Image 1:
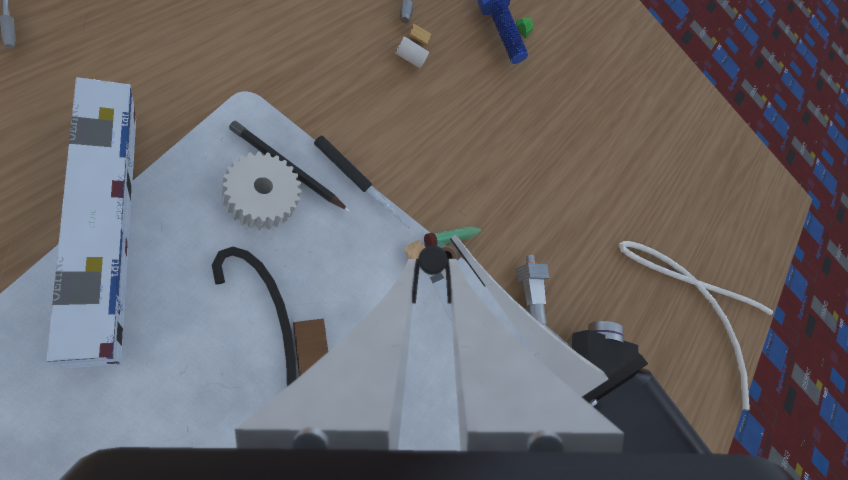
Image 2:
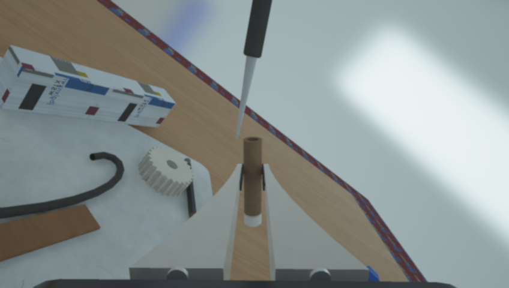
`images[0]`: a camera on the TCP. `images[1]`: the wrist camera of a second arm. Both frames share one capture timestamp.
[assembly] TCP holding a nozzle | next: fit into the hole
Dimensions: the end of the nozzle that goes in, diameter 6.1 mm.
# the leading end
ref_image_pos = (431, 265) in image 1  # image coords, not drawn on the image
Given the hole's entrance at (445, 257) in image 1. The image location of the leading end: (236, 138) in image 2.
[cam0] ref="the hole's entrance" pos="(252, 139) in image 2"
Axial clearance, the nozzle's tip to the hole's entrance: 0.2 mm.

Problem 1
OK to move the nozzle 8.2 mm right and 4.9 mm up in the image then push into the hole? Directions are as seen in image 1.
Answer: Not yet. Swing the nozzle's rear end 9° left and 7° down in the image, pivoting on its leading end. Then make that move, and push it straight in.
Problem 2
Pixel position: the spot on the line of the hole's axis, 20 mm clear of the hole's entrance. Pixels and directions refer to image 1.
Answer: (441, 260)
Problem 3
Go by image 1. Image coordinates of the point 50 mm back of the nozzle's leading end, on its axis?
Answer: (431, 263)
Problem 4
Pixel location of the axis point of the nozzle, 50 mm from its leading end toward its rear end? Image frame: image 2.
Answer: (252, 51)
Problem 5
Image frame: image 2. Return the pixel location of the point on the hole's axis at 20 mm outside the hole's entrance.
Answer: (252, 105)
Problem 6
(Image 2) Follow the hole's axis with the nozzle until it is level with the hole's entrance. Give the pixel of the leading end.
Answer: (236, 138)
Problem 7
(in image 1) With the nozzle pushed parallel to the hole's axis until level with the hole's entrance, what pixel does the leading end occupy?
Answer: (431, 265)
